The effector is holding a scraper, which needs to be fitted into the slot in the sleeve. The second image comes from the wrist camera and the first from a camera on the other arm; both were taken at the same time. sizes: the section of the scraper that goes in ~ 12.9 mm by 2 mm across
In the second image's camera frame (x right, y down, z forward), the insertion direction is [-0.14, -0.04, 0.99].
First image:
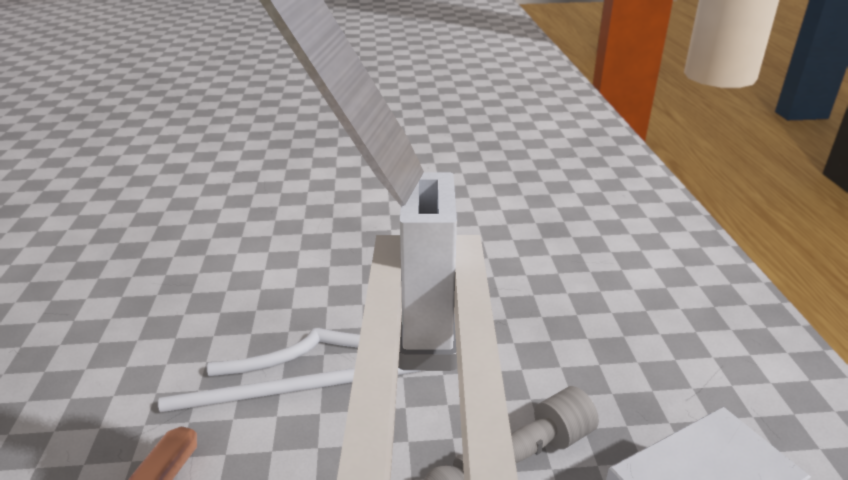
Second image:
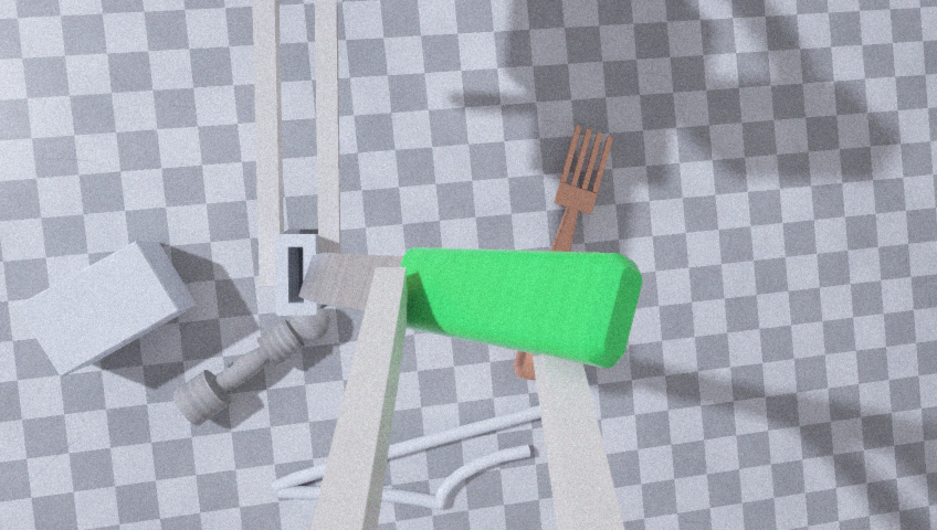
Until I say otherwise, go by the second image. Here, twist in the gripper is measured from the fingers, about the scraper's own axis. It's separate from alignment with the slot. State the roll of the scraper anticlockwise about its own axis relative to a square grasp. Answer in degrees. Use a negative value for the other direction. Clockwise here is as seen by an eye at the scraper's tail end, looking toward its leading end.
-21
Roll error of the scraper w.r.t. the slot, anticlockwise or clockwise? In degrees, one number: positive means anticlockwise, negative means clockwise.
-21
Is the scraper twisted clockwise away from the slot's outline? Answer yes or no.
Yes
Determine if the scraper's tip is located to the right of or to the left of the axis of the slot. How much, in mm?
3.0 mm right
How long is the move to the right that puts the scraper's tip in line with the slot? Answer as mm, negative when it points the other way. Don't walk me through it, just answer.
-3.0
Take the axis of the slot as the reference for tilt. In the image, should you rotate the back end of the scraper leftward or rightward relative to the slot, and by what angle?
Leftward, 29°
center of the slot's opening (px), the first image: [428, 195]
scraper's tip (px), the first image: [412, 188]
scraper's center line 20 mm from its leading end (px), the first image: [358, 102]
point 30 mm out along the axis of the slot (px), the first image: [428, 40]
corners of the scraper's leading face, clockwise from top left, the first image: [420, 173], [424, 171], [405, 205], [401, 206]
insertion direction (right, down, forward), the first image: [0.00, 0.86, 0.52]
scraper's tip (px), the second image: [307, 276]
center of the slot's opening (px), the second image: [295, 274]
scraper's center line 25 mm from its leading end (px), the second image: [352, 281]
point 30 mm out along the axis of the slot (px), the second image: [282, 282]
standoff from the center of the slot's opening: 1.4 mm
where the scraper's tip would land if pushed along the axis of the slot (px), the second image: [307, 275]
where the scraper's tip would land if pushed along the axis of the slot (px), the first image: [413, 194]
